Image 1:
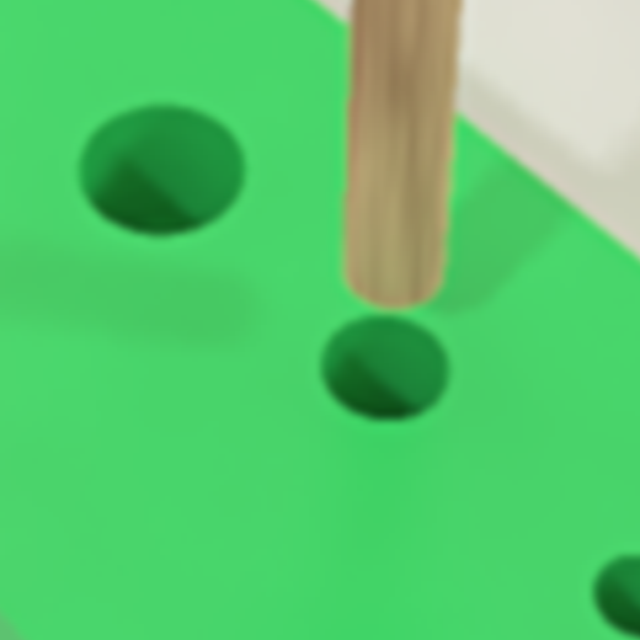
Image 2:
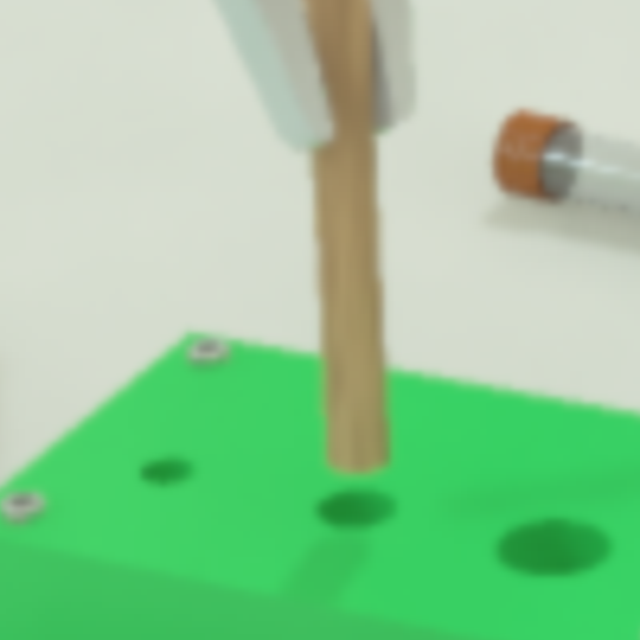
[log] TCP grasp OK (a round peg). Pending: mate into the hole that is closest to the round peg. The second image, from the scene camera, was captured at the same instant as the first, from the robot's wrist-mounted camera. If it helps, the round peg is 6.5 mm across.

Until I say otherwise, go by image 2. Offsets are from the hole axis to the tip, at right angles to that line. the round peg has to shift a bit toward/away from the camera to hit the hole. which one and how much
away, 3 mm

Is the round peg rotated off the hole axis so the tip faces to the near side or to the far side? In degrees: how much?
0°

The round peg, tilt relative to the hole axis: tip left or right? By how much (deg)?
Left, 1°

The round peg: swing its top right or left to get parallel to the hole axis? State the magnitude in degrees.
Left, 1°
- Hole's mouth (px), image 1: (384, 367)
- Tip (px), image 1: (393, 269)
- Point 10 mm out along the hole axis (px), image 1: (390, 278)
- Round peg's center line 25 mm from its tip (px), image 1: (406, 13)
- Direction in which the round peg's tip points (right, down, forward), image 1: [0.10, 0.67, 0.73]
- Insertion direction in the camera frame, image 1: [0.10, 0.67, 0.74]
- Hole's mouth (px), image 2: (356, 508)
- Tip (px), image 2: (358, 458)
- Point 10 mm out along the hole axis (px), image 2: (351, 422)
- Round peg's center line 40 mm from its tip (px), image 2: (340, 94)
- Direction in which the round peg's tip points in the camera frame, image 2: [0.03, 0.90, 0.45]
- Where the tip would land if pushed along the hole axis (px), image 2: (362, 521)
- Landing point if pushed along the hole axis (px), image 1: (388, 332)
